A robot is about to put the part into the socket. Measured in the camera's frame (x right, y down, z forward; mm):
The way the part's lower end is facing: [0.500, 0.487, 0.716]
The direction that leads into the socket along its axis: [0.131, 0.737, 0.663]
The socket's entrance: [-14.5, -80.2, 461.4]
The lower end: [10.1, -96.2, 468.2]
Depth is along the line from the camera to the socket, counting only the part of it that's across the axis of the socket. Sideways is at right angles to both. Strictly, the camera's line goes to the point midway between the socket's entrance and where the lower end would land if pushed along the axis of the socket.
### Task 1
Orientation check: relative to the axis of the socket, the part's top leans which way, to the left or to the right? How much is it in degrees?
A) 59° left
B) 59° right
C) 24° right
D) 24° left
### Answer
D
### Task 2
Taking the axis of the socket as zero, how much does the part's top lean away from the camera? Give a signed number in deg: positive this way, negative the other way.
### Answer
-11
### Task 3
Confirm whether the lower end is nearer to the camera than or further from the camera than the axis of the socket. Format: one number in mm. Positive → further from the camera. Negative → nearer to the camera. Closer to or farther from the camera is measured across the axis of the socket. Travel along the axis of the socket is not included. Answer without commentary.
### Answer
13.5
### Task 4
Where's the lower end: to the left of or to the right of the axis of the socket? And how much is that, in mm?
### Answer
26.6 mm right
